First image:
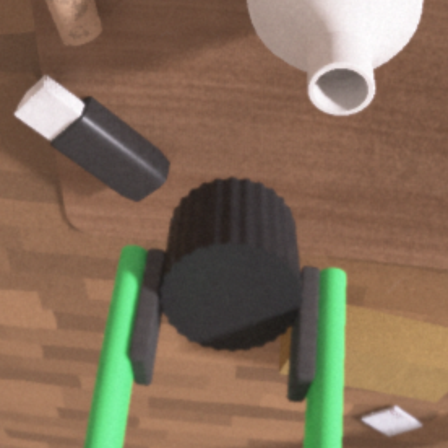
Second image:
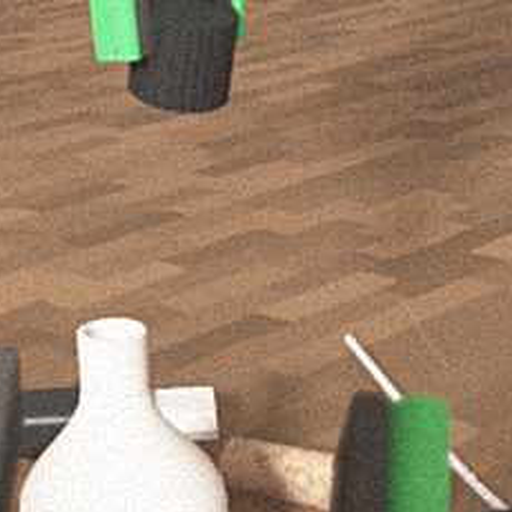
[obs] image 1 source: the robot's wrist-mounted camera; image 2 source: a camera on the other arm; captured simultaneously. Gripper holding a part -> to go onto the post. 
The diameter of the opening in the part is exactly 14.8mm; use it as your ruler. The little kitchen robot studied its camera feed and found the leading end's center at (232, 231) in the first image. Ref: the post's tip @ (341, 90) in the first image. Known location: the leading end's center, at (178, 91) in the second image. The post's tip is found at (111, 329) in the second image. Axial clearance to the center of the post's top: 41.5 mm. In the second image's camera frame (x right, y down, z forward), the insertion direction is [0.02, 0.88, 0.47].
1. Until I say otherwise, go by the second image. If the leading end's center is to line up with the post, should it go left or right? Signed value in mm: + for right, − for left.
-14.8
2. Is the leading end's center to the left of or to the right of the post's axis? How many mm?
14.8 mm right
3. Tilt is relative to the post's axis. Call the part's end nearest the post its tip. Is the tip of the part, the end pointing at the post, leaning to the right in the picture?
No
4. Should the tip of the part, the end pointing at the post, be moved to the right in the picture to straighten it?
Yes
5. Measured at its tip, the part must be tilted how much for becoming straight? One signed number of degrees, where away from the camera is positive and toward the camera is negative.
-12°
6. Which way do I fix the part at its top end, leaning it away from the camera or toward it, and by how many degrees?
Away from the camera, 12°
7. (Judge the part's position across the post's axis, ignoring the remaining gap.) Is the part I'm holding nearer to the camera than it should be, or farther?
It's farther than it should be.
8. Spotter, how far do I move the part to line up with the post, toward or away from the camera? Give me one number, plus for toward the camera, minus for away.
+10.7 mm
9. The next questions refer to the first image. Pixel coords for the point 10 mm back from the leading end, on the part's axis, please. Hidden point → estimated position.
(231, 274)
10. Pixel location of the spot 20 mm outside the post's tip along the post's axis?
(345, 159)
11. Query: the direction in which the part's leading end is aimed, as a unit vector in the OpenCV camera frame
[-0.03, -0.69, 0.72]
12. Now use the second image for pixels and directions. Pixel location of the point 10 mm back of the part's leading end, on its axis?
(184, 38)
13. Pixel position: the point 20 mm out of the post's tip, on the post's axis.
(104, 226)
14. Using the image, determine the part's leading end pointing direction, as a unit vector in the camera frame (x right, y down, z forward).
[-0.14, 0.77, 0.63]
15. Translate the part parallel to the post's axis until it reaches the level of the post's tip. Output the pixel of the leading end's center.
(187, 307)
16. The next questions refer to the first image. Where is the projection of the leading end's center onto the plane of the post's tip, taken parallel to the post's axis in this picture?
(249, 68)
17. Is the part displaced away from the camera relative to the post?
No
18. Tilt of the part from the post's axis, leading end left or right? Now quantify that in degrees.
4° left
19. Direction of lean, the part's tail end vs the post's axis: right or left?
Right
